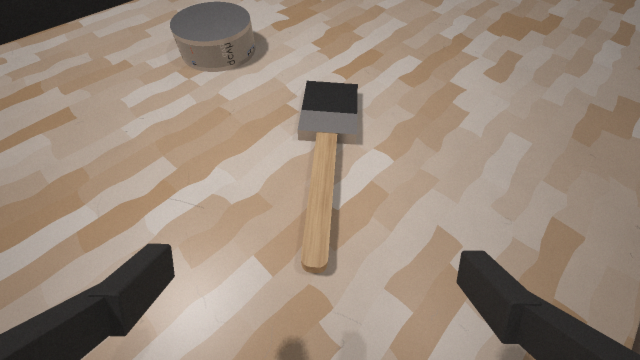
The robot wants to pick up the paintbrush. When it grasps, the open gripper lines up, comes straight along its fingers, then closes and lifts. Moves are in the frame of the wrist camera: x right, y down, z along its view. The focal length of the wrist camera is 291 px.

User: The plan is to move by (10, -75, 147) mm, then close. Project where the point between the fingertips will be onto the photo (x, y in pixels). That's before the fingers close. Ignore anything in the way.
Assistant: (330, 130)

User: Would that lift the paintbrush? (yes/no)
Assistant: yes
